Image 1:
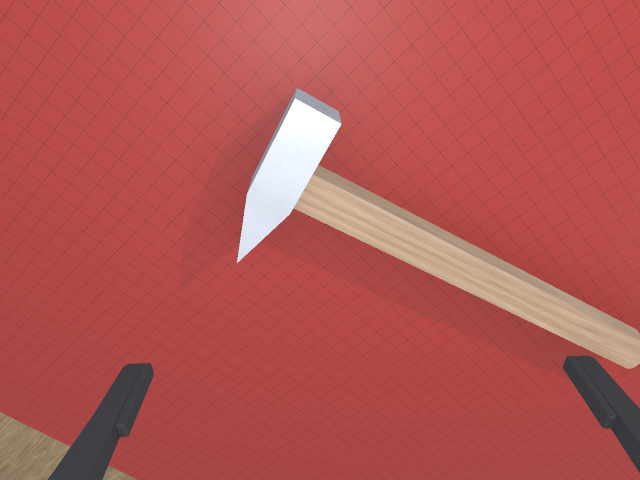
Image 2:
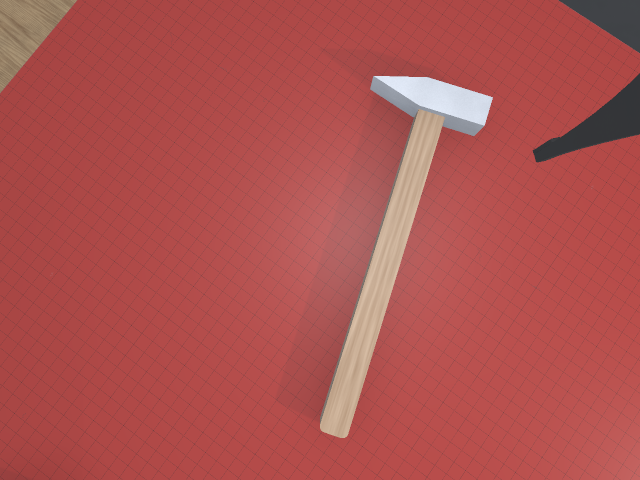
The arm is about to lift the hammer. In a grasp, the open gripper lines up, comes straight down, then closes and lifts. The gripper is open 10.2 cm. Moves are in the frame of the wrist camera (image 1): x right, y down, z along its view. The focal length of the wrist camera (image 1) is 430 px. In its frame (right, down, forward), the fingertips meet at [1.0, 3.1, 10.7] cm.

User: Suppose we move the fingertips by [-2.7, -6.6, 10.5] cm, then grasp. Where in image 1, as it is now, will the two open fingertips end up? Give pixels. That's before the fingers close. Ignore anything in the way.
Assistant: [181, 170] and [388, 167]

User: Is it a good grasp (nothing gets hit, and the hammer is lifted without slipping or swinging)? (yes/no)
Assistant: yes
